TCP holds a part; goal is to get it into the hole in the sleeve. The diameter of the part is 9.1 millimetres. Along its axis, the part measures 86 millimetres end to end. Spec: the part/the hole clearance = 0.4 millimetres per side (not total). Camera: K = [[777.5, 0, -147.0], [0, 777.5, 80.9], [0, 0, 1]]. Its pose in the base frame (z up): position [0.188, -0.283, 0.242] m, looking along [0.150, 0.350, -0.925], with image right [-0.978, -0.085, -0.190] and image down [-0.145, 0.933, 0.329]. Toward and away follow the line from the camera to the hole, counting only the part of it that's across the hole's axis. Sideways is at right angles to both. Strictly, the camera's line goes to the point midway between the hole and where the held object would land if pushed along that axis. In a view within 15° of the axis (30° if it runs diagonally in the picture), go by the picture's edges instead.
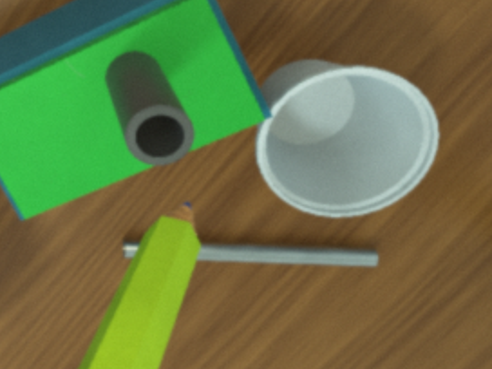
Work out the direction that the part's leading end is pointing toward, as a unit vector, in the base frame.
[-0.35, -0.02, -0.94]
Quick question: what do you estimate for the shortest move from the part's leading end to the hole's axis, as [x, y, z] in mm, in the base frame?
[2.7, -4.6, 0.0]
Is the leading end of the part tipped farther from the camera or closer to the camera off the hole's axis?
Farther
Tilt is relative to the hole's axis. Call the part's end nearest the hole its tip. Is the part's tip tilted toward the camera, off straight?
No.
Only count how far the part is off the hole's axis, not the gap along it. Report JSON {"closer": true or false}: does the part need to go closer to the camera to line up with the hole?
{"closer": true}
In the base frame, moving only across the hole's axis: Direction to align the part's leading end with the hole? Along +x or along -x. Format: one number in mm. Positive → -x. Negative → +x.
-2.7
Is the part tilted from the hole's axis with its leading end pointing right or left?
Right
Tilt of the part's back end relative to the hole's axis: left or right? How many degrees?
18° left
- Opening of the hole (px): (159, 136)
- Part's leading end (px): (187, 203)
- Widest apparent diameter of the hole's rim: 49 px
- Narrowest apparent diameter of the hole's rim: 42 px
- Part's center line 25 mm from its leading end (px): (161, 266)
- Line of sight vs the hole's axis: 25°
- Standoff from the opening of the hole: 20.4 mm
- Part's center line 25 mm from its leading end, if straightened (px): (220, 278)
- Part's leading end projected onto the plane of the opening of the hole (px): (167, 158)
